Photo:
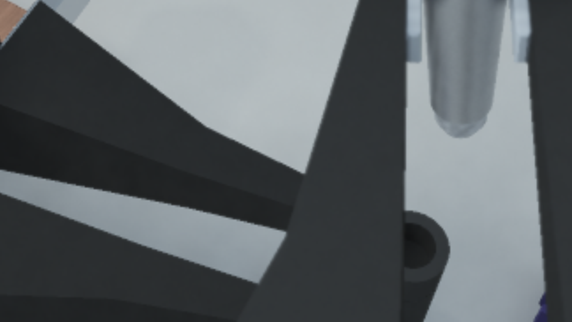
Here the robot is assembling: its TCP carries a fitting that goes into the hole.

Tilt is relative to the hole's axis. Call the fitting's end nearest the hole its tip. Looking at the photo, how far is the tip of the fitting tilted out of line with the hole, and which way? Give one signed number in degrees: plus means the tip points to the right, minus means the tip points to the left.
11°
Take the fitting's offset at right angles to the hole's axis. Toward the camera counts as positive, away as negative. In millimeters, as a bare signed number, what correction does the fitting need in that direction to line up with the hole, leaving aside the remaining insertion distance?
-2.5
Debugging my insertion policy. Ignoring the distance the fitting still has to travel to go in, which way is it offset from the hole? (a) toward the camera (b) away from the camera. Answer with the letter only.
a
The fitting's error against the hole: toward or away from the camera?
Toward
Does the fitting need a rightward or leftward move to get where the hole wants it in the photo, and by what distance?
Leftward, 1.0 mm
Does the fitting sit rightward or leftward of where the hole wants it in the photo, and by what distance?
Rightward, 1.0 mm
